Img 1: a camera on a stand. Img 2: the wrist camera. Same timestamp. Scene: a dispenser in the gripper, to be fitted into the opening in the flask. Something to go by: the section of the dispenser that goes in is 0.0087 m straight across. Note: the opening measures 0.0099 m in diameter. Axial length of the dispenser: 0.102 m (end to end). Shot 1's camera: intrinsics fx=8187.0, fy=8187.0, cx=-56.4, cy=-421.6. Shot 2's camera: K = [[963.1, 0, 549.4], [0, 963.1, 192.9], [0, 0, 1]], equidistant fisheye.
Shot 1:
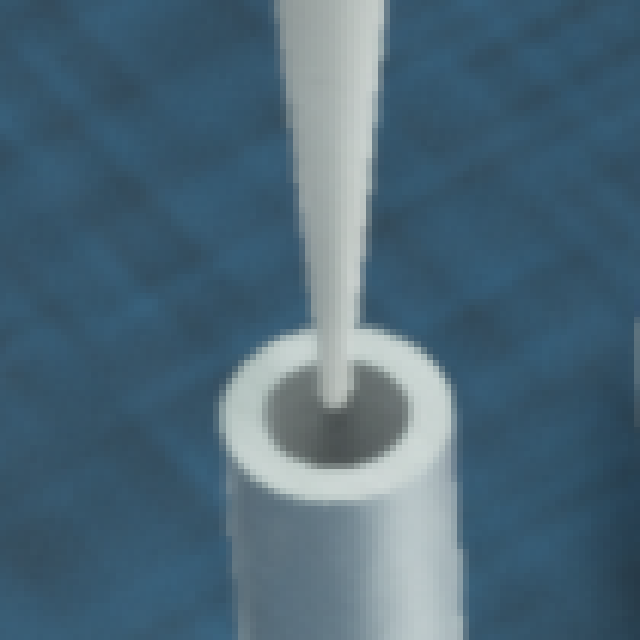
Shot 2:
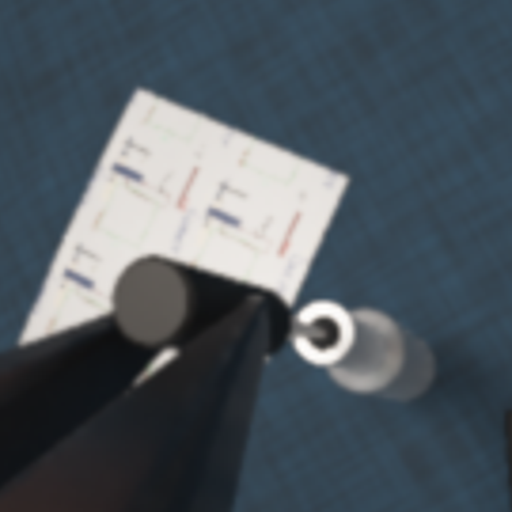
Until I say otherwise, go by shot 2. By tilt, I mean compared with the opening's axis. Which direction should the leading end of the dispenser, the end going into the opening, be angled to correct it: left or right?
left
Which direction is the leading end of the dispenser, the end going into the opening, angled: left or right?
right
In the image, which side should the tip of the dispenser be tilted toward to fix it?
Left
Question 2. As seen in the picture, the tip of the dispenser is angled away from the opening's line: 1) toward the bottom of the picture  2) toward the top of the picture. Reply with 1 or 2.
2
